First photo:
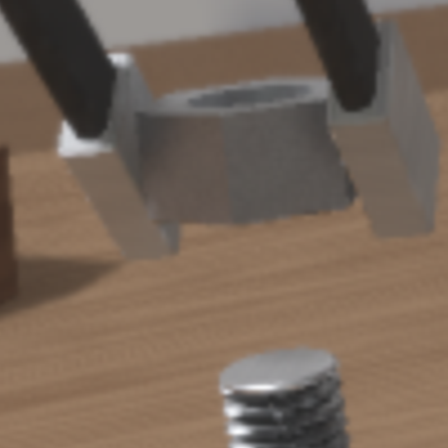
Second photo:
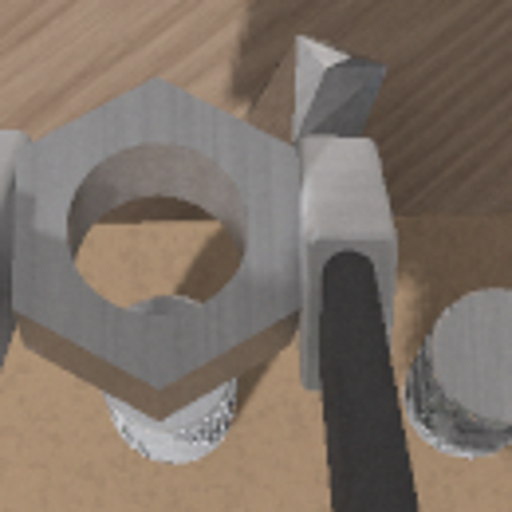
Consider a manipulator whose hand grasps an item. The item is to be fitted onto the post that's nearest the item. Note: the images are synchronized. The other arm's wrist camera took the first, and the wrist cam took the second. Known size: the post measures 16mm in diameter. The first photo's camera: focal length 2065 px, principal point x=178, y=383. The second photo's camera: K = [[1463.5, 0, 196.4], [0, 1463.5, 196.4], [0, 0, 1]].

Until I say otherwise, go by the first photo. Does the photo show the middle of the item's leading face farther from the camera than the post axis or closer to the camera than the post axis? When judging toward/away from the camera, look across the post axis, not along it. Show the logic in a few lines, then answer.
Leading end at x=260, y=202, post at x=277, y=366
Gap along the axis ≈ 20.3 mm
Pushed straight on, it lands at x=285, y=355
Its miss has a component of 10.1 px farther from the camera
Scale that way ≈ 2.26 px/mm
Offset = 10.1 / 2.26 = 4.5 mm
Answer: farther

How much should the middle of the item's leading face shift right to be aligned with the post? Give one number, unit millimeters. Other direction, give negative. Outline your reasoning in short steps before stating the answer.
Leading end at x=260, y=202, post at x=277, y=366
Gap along the axis ≈ 20.3 mm
Pushed straight on, it lands at x=285, y=355
Its miss has a component of 9.7 px right
Scale that way ≈ 7.81 px/mm
Offset = 9.7 / 7.81 = 1.2 mm
Answer: -1.2

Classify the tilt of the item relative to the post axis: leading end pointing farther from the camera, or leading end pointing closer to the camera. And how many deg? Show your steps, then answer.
If it were straight, the item would be seen about 78° from end-on
It's seen about 79° from end-on
Its tail end leans 79 - 78 = 1° farther from the camera, so its leading end points closer to the camera
Answer: 1° closer
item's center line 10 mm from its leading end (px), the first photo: x=252, y=124
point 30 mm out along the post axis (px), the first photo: x=239, y=136
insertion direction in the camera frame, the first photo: [0.17, 0.94, 0.29]
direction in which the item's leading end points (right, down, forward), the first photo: [0.11, 0.96, 0.26]
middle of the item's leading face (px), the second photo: x=157, y=273
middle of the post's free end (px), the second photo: x=166, y=361
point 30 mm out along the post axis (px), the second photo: x=153, y=295
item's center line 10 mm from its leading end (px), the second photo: x=157, y=240
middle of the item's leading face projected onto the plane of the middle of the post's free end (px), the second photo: x=166, y=320
